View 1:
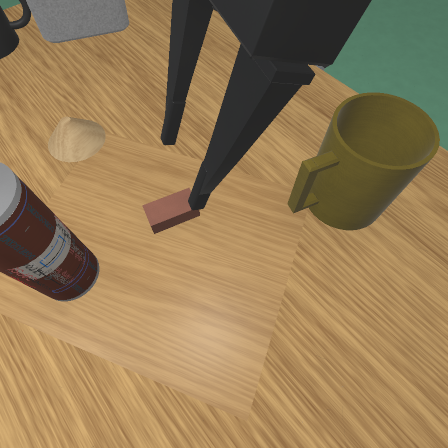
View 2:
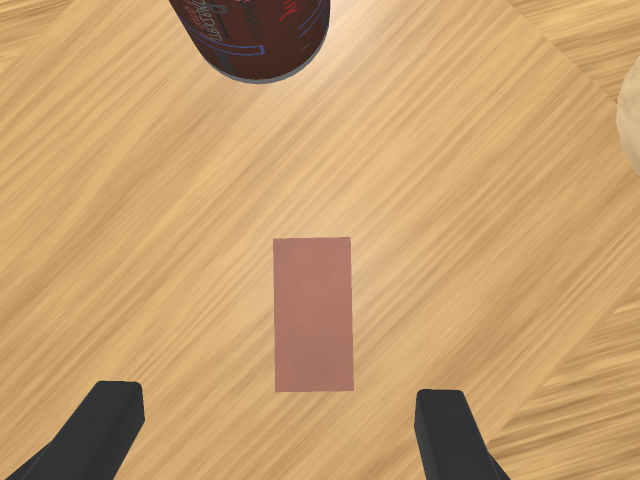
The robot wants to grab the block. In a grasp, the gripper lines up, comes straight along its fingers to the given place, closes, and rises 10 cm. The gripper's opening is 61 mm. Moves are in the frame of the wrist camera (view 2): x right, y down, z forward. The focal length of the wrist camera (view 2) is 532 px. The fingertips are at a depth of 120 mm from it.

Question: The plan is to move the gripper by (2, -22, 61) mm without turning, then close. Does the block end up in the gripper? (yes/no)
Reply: yes
